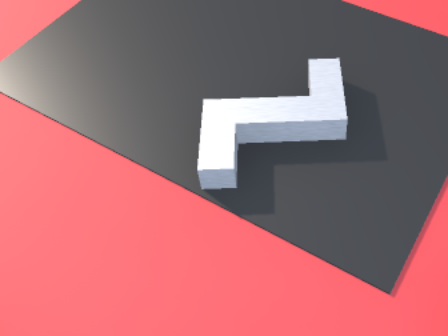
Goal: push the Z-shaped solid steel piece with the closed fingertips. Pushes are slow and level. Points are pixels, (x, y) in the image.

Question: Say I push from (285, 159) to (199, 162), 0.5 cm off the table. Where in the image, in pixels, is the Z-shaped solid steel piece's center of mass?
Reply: (274, 119)

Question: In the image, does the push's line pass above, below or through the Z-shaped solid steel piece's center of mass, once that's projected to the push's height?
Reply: Below it

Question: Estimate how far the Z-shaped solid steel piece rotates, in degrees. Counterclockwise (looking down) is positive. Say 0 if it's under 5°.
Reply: -17
